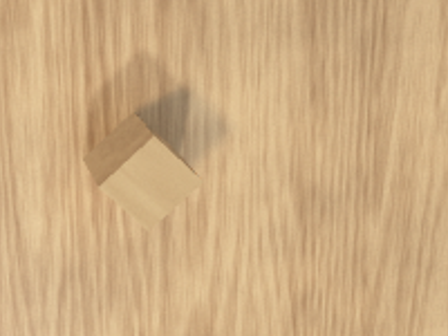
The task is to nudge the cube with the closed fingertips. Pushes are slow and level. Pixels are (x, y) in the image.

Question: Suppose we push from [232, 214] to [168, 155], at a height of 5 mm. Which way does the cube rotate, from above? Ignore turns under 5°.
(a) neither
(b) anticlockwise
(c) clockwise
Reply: b
